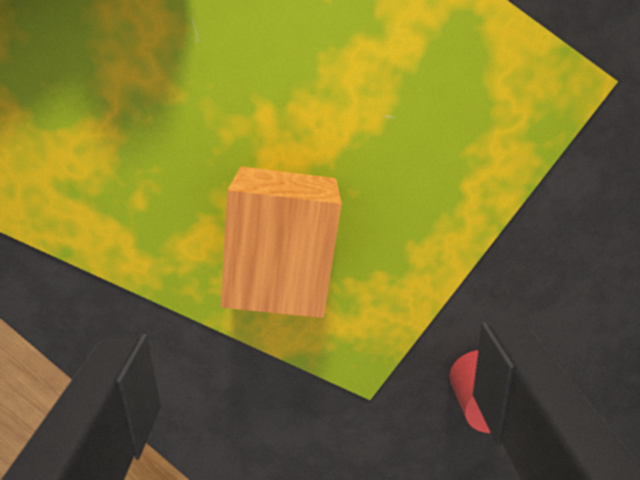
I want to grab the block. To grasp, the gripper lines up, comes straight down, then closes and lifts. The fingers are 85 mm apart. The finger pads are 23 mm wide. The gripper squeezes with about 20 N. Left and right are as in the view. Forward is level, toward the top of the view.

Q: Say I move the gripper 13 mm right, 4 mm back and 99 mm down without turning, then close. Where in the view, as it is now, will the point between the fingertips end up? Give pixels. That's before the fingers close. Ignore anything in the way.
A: [340, 237]

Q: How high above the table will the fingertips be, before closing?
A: 23 mm

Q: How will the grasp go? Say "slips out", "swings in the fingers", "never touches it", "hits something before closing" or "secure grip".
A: hits something before closing
